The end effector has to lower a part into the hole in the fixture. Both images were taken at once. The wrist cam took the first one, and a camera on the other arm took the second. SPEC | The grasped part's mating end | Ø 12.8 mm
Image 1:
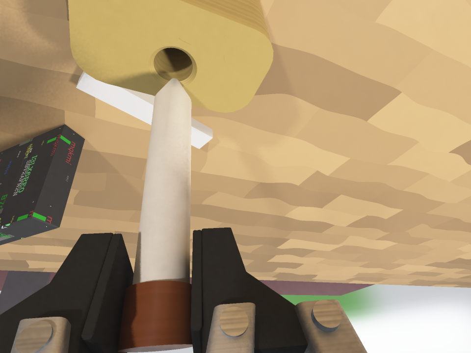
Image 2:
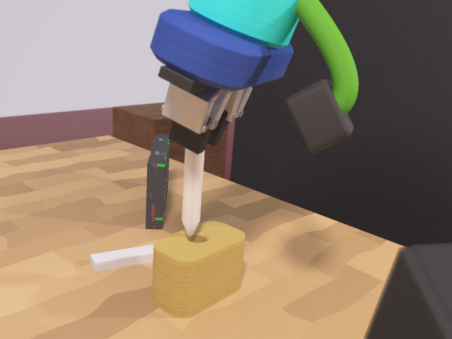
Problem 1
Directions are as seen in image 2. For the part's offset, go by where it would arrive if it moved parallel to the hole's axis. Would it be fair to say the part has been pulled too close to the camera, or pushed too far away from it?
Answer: pushed

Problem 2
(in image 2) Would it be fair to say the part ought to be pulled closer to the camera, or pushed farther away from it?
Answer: pulled

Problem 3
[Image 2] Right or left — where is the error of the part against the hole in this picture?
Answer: Left

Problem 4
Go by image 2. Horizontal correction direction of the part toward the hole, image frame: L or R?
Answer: R
